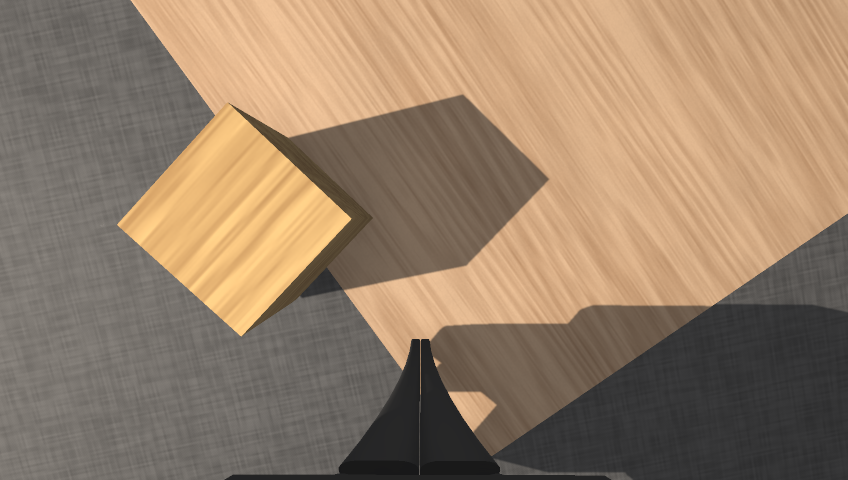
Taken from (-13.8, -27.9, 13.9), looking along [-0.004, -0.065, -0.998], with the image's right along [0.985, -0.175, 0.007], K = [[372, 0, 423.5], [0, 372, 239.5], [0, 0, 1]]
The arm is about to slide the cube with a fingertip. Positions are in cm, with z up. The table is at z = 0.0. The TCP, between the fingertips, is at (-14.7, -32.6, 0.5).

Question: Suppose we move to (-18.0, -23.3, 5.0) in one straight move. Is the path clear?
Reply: No.

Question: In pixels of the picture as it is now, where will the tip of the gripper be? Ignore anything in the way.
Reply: (209, 51)

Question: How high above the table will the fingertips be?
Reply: 5.0 cm

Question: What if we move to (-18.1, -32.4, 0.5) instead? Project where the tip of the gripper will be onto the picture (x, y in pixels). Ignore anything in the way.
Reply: (327, 356)

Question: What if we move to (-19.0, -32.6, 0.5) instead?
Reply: (305, 366)
